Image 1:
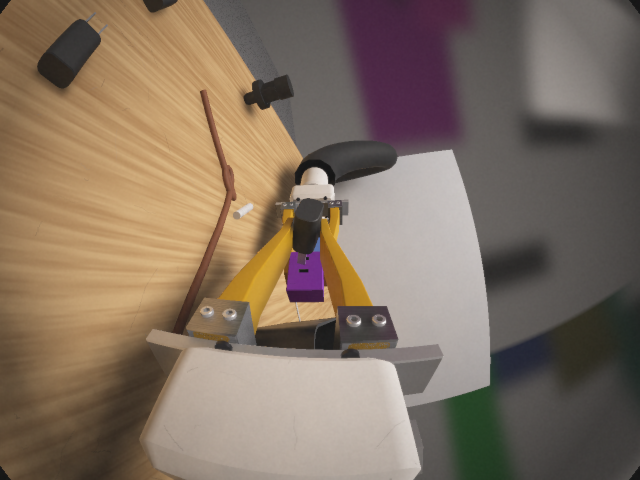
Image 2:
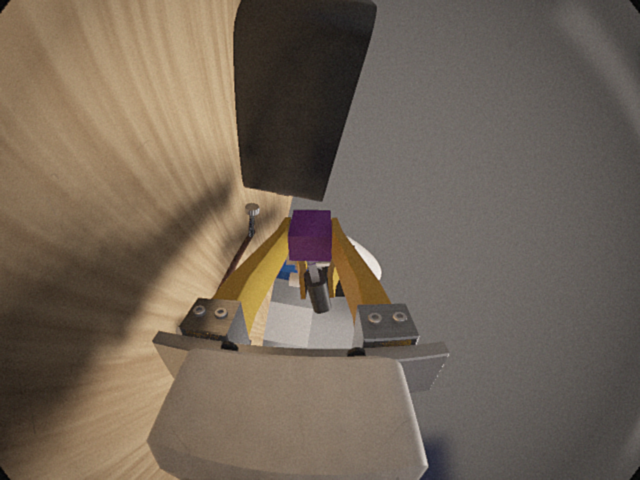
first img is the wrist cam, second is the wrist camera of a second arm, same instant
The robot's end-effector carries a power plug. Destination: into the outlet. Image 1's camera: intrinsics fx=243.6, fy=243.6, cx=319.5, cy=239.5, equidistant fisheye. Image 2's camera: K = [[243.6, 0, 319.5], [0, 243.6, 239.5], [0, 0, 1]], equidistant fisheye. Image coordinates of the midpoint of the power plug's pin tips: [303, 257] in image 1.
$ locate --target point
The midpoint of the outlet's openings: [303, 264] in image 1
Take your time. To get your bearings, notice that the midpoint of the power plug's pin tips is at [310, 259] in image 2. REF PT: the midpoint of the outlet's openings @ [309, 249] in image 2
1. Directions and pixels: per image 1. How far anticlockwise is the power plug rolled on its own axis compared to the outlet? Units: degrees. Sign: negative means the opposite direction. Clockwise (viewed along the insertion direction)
-14

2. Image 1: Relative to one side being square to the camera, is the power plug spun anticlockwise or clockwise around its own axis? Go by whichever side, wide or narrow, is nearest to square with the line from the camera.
Clockwise

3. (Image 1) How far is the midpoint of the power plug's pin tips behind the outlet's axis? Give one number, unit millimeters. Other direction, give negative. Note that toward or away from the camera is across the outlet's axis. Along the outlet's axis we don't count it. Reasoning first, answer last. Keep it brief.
Image 1: tip at [303, 257], outlet at [303, 264]
Image 2: tip at [310, 259], outlet at [309, 249]
Let g be the gap along the axis, d the offset away from image 1's camera, and s the offset to the right in image 1
s ≈ 0.6 mm
In image 1 it looks 5.3 mm out along the axis: 0.61 g + 0.79 d = 5.3
In image 2 it looks 7.4 mm out along the axis: 0.81 g + 0.57 d + 0.14 s = 7.4
Solving: g = 9.4 mm, d = -0.6 mm
Answer: -0.6

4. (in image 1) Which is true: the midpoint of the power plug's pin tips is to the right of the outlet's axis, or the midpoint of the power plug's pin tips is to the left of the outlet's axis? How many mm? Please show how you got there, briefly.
Tip at [303, 257], outlet at [303, 264]
Gap along the axis ≈ 9.5 mm
Pushed straight in, it lands at [304, 265]
Its miss has a component of 0.7 px to the right
Scale that way ≈ 1.2 px/mm
Offset = 0.7 / 1.2 = 0.6 mm
Answer: Right, 0.6 mm
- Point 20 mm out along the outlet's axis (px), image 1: [301, 249]
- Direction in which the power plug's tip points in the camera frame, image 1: [-0.13, 0.69, 0.71]
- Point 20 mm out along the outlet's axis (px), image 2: [309, 270]
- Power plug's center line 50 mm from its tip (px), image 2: [320, 303]
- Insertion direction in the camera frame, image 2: [0.01, -0.83, -0.55]
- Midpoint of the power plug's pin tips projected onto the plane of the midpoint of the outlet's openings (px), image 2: [310, 249]
